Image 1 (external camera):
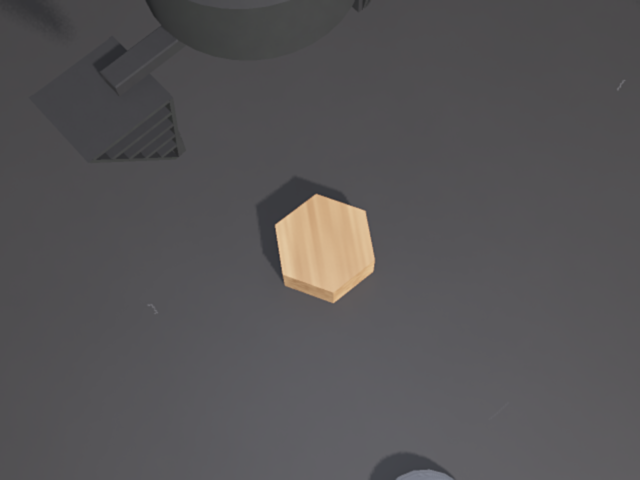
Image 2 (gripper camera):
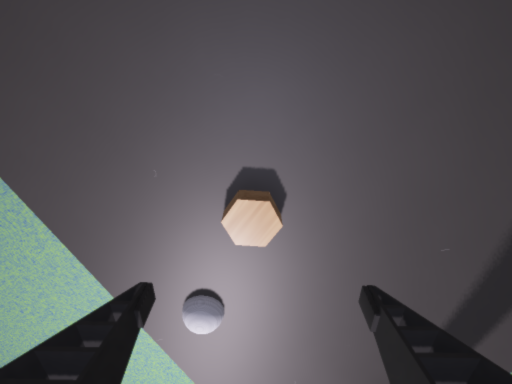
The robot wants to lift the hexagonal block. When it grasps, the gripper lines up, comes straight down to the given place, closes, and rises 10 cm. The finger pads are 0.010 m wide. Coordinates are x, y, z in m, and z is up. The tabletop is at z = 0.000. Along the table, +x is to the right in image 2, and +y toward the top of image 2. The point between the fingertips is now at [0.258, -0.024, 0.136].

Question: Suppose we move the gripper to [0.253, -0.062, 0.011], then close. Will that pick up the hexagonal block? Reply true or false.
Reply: true

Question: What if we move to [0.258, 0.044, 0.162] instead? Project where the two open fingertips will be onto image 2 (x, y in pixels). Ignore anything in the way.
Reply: [78, 174] and [436, 178]

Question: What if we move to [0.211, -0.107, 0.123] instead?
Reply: [109, 368] and [256, 370]
